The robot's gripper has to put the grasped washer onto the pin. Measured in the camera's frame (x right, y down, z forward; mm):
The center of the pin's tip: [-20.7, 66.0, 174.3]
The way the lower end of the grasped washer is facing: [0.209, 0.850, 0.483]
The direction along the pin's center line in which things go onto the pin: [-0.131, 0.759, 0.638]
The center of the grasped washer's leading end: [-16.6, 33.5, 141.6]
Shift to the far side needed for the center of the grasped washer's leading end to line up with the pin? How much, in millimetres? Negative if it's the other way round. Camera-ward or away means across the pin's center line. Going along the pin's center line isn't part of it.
4.2
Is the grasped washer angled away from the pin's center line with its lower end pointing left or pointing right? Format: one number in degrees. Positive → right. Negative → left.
19
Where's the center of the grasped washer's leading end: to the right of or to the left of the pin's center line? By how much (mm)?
2.0 mm left
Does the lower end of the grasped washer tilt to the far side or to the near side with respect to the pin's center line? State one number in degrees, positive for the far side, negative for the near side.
-11
